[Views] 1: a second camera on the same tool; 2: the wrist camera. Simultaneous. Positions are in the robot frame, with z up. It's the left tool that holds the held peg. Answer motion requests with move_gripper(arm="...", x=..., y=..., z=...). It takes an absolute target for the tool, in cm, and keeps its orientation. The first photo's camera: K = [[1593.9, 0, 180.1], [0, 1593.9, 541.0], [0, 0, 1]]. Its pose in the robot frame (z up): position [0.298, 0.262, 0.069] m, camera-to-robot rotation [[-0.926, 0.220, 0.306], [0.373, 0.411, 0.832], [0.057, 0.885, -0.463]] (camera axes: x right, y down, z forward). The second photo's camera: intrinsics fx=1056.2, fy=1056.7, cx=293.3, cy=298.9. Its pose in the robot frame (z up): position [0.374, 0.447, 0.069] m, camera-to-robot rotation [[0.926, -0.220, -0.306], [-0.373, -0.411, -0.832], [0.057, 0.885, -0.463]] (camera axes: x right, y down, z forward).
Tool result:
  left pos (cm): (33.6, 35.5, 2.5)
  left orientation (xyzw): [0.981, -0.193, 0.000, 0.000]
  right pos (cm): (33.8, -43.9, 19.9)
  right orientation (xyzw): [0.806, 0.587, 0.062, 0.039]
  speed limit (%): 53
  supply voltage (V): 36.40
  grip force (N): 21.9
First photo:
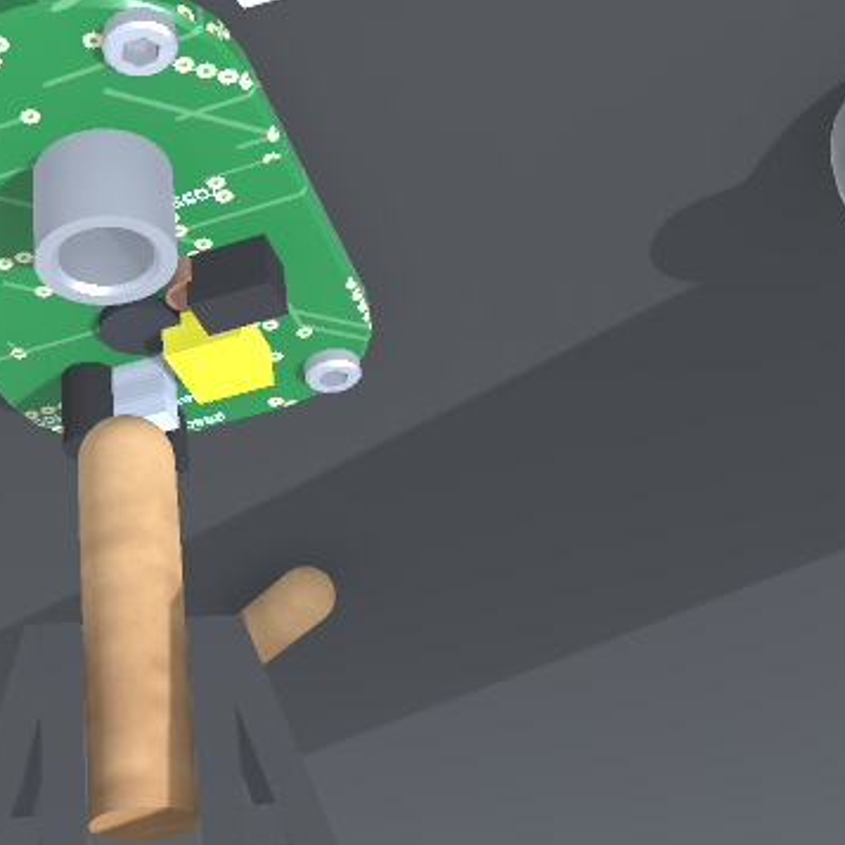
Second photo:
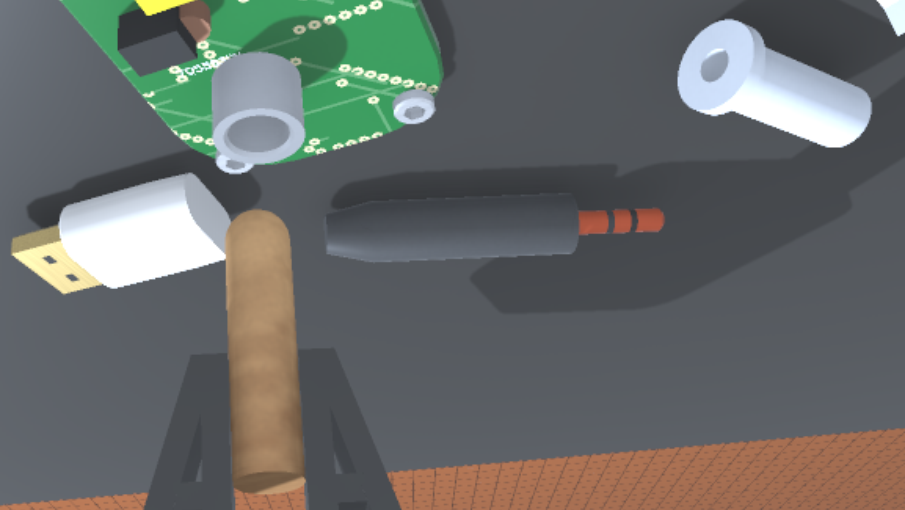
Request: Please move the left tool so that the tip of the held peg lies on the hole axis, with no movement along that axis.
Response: move_gripper(arm="left", x=33.6, y=35.2, z=2.5)
